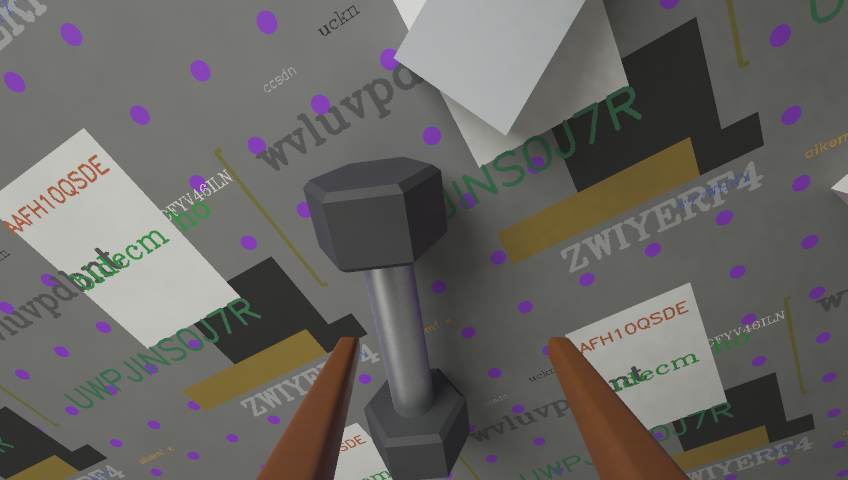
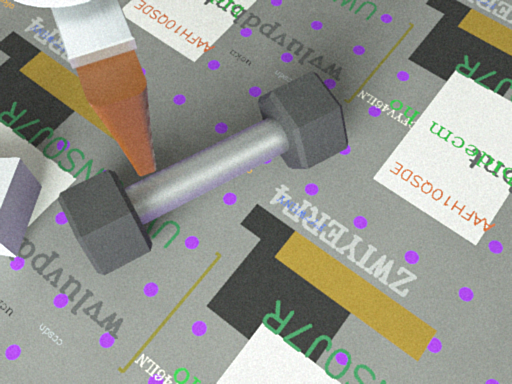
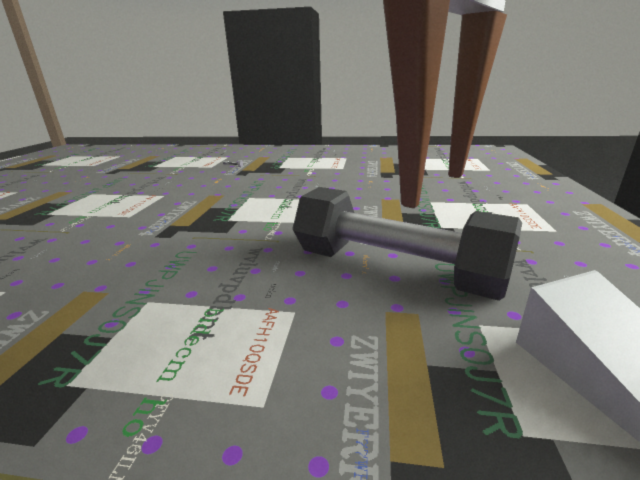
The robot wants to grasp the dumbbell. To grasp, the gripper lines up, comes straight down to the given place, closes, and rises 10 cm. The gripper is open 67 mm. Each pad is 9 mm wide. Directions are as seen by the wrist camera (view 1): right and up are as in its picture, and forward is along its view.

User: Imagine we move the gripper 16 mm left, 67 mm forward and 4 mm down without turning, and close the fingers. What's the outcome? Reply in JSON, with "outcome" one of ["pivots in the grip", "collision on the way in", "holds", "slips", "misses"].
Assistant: {"outcome": "holds"}

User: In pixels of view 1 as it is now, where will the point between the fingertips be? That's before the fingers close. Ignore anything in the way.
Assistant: (413, 316)

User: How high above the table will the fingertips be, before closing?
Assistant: 17 mm

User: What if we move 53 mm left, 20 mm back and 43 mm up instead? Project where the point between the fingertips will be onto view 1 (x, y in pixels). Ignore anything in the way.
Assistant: (283, 220)

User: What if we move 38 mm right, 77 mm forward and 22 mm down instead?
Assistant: (510, 345)

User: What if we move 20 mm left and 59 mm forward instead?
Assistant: (405, 312)

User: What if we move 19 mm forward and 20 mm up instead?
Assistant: (450, 283)

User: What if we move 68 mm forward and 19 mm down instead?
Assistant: (443, 344)

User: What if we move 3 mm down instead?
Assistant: (454, 352)

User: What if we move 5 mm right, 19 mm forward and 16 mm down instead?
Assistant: (462, 370)

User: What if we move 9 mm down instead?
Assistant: (454, 370)
